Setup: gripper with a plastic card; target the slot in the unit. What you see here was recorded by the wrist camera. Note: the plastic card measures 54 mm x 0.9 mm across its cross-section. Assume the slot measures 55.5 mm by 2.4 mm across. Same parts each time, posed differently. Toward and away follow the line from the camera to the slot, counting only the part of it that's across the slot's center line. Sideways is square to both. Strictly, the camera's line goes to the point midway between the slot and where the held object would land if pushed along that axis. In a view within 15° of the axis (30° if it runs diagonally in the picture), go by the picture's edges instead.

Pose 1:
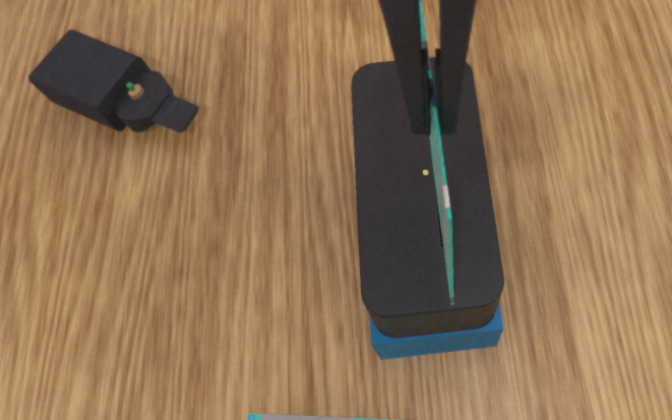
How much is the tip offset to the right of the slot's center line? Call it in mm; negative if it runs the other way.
1.1
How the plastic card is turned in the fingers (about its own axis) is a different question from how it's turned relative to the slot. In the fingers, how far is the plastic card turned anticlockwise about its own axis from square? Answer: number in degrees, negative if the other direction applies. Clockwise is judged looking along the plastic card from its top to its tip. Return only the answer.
7.5
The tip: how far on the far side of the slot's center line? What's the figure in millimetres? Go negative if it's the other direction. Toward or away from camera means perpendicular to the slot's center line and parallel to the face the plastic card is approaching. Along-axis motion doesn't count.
-23.4

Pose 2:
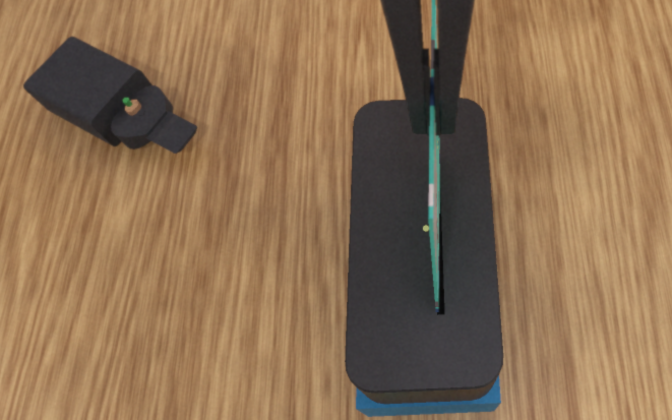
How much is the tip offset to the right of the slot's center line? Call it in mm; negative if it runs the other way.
-0.1
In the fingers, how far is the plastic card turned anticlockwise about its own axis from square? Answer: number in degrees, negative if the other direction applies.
0.0
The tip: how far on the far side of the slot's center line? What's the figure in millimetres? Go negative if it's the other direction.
0.1

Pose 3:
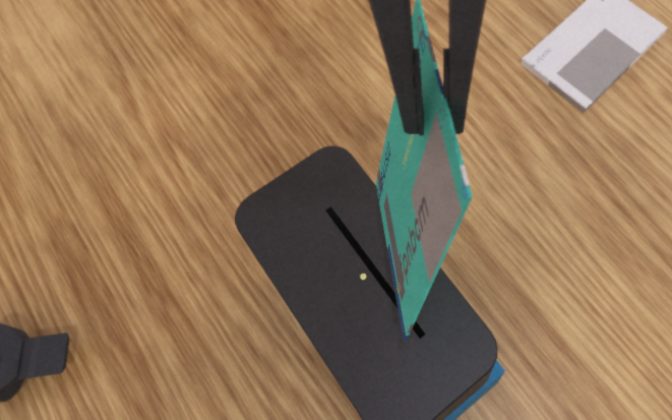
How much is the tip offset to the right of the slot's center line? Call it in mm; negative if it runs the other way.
6.5
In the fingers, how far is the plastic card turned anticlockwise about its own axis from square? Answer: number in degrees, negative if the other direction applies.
12.6

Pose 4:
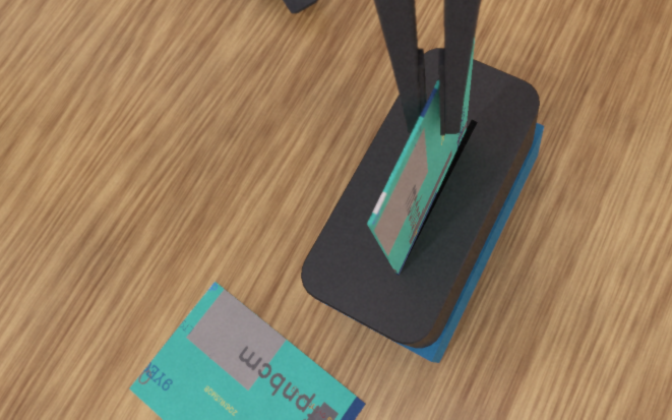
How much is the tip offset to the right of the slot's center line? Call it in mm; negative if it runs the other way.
-2.9
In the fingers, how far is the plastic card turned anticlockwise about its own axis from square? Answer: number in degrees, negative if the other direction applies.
-24.0
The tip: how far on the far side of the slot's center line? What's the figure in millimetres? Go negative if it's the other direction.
-2.7

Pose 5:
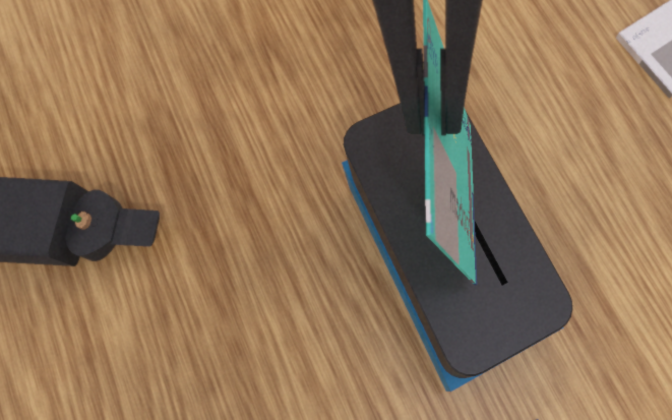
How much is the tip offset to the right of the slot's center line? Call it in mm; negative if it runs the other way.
0.6
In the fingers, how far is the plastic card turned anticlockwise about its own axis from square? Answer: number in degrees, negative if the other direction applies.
1.5
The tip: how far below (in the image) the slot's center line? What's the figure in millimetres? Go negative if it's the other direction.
0.3

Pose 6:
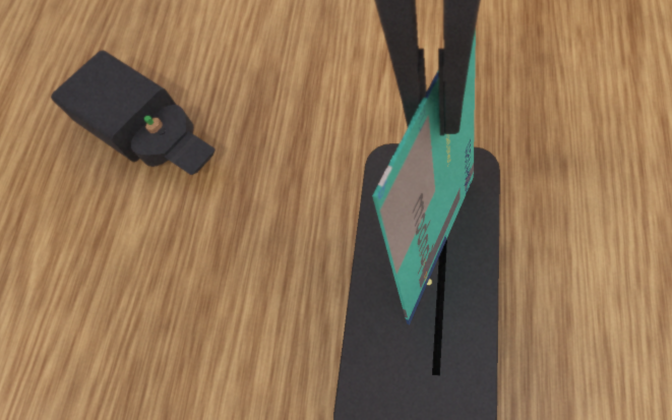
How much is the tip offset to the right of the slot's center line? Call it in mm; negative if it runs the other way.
1.0
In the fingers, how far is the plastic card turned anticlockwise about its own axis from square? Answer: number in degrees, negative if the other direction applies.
-22.1
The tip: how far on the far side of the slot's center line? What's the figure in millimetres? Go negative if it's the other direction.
11.0
